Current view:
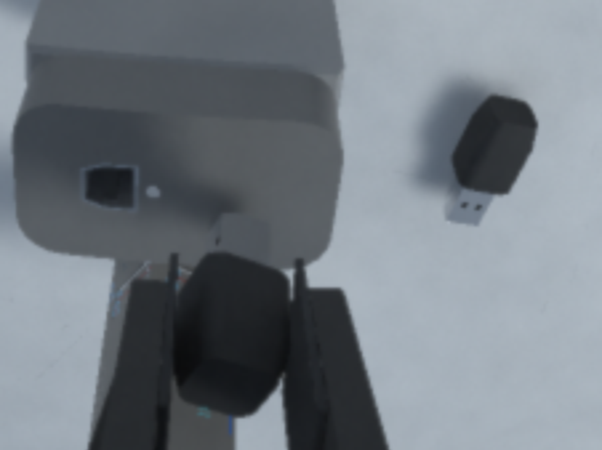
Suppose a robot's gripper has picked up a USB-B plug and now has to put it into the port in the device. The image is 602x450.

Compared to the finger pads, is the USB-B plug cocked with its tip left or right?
right

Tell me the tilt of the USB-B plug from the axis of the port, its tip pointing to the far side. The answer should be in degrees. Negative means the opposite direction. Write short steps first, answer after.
Tip at (236, 231)
30 mm back along its center line: (228, 383)
If it were straight, that would be at (235, 384)
The difference has a component of 0.1 px to the far side
At about 4.7 px/mm, that's 0.1 / 4.7 = 0.0 mm
Its back end leans asin(0.0 / 30) = 0° that way
Answer: 0

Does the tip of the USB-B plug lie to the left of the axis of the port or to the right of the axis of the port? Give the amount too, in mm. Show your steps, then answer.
Tip at (236, 231), port at (109, 186)
Gap along the axis ≈ 3.6 mm
Pushed straight in, it lands at (236, 216)
Its miss has a component of 129.7 px right
Scale that way ≈ 6.71 px/mm
Offset = 129.7 / 6.71 = 19.3 mm
Answer: right, 19.3 mm

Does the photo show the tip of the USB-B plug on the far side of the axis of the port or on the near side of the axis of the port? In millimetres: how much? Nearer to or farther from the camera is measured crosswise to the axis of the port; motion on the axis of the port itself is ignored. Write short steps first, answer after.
Tip at (236, 231), port at (109, 186)
Gap along the axis ≈ 3.6 mm
Pushed straight in, it lands at (236, 216)
Its miss has a component of 17.4 px to the far side
Scale that way ≈ 4.84 px/mm
Offset = 17.4 / 4.84 = 3.6 mm
Answer: far side, 3.6 mm

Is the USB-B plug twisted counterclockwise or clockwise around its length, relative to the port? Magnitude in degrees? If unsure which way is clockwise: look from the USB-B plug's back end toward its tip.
clockwise, 22°

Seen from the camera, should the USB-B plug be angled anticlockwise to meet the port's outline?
Yes
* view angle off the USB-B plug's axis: 43°
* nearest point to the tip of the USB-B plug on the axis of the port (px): (106, 202)
